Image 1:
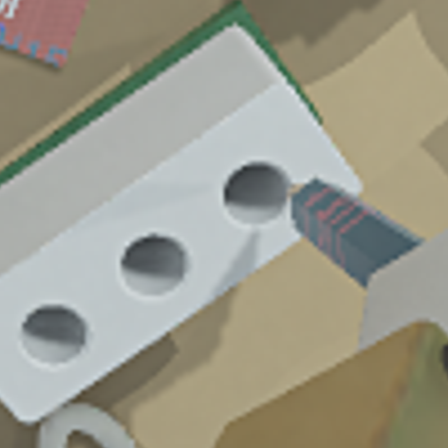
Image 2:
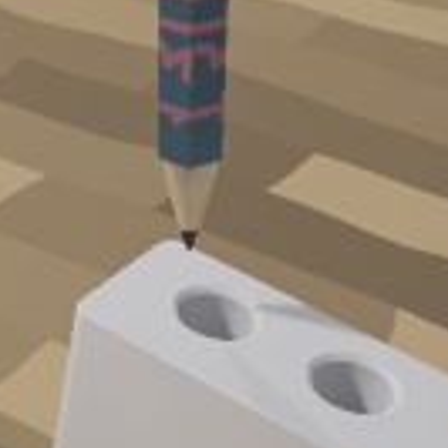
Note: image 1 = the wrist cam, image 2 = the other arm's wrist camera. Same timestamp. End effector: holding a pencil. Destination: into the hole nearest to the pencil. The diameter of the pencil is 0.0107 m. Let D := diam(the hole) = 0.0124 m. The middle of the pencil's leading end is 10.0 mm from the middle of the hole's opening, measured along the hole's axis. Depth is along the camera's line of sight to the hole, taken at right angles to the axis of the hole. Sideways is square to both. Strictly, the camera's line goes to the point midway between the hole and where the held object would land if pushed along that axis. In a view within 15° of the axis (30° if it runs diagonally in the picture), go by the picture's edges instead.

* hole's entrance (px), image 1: (256, 196)
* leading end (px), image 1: (291, 188)
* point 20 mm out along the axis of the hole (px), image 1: (279, 236)
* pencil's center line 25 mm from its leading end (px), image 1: (329, 216)
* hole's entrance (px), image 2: (217, 312)
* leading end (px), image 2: (188, 248)
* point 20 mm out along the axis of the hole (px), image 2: (242, 208)
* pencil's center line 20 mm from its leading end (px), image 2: (191, 140)
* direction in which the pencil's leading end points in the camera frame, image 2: [0.10, 0.81, 0.58]
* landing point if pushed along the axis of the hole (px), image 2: (178, 298)
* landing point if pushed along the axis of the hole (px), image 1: (279, 170)
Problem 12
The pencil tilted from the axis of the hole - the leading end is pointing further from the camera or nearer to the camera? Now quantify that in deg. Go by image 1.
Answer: further, 7.1 deg
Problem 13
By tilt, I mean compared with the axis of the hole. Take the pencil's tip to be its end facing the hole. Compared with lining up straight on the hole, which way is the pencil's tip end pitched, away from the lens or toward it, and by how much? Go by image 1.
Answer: Away from the lens, 7.1°
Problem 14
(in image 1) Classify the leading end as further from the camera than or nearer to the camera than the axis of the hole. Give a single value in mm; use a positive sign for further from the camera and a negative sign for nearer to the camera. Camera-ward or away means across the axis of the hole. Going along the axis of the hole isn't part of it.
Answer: -2.2
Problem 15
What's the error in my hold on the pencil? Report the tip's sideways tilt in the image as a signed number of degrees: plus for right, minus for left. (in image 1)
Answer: -5.7°
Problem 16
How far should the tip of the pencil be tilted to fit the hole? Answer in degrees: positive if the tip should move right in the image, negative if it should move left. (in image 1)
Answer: +5.7°
